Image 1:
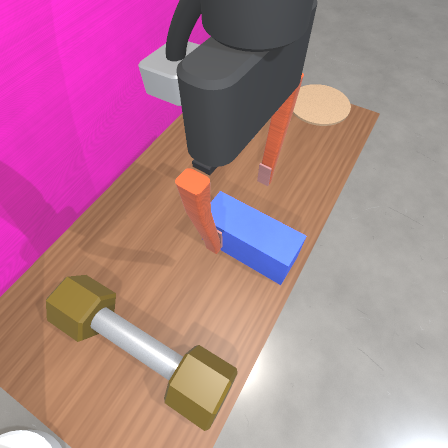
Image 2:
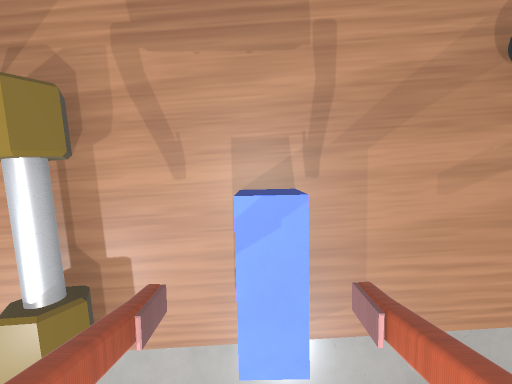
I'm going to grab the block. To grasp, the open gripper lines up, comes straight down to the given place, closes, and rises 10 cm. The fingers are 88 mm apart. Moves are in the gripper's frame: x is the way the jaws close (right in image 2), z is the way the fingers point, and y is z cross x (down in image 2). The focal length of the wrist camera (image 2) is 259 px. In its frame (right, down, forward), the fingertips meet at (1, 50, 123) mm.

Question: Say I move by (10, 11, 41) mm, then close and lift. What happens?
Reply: It's held firmly, and lifts cleanly.
